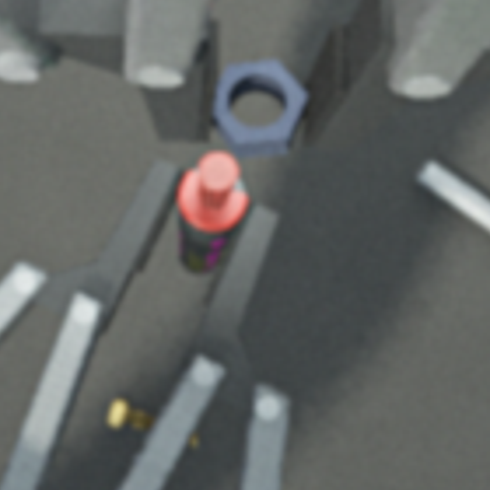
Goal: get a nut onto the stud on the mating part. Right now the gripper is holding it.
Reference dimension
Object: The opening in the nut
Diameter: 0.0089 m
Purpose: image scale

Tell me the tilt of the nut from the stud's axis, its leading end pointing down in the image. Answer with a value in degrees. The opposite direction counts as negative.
6
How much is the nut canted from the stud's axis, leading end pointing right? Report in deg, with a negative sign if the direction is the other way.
6
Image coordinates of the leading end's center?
(257, 118)
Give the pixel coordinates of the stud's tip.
(218, 171)
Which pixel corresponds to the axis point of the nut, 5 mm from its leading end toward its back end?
(257, 105)
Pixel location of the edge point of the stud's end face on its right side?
(237, 171)
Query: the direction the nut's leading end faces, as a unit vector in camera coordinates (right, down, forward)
[0.11, 0.43, 0.90]
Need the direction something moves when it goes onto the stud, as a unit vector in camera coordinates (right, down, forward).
[0.01, 0.34, 0.94]
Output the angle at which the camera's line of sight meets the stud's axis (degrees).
14 deg
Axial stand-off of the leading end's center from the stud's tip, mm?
Unclear from nearly end-on: probably 28 to 44 mm. A look from the side would help.
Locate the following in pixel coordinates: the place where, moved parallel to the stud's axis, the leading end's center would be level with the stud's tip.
(239, 171)
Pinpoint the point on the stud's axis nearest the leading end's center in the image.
(230, 117)
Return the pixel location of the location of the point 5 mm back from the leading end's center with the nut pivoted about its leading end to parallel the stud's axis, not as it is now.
(260, 108)
